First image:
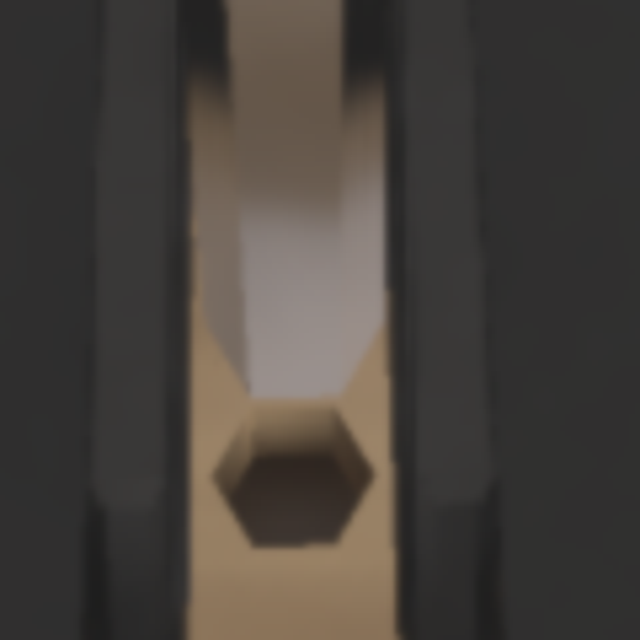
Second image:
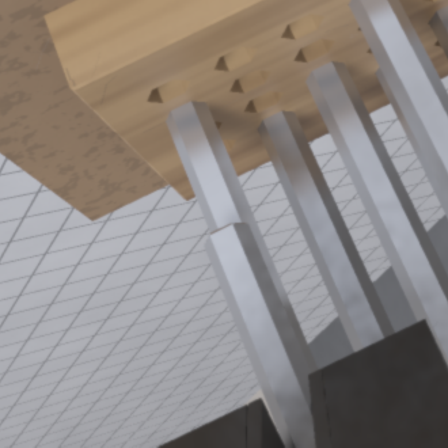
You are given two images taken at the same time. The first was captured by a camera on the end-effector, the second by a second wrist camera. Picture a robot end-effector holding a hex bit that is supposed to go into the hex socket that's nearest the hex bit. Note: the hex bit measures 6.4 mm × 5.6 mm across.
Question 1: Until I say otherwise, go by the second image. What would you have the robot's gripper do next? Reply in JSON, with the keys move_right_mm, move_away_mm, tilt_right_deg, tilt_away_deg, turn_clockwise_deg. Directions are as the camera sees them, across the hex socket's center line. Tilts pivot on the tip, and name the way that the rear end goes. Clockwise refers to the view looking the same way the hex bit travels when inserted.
{"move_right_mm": 0.1, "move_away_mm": 0.0, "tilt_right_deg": 0, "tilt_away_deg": 0, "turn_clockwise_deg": 0}
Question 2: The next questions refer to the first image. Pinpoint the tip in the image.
x=294, y=324
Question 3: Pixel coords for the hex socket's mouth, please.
x=293, y=476
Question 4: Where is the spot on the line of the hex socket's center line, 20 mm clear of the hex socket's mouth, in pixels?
x=292, y=334
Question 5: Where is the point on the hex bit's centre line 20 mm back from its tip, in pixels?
x=289, y=148
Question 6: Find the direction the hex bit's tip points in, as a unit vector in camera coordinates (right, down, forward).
[-0.02, 0.35, 0.94]
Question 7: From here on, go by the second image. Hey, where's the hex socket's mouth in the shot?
x=168, y=91
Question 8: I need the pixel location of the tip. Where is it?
x=225, y=232
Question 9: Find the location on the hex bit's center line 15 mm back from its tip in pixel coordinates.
x=269, y=341
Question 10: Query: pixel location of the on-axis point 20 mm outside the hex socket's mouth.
x=221, y=222
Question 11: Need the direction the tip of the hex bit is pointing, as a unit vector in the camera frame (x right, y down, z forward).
[-0.38, -0.79, 0.48]
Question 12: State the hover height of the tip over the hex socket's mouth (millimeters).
21
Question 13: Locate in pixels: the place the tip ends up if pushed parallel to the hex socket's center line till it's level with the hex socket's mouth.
x=168, y=91
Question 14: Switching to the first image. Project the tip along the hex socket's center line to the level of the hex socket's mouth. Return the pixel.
x=295, y=476
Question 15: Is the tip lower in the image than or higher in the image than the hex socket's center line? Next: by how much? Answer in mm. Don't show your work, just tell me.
0 mm
